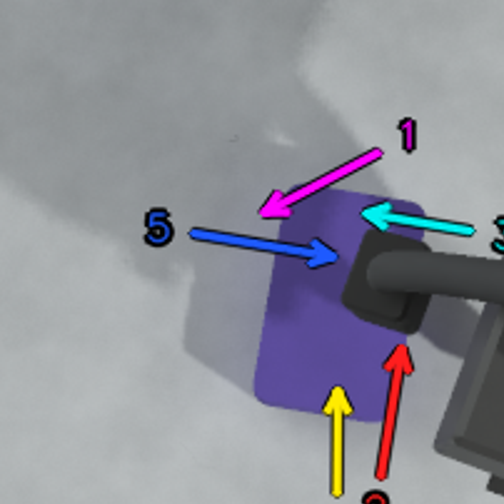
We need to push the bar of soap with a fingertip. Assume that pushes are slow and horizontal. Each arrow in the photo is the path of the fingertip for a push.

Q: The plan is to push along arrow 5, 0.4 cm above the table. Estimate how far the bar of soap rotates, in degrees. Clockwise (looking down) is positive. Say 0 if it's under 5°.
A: 28
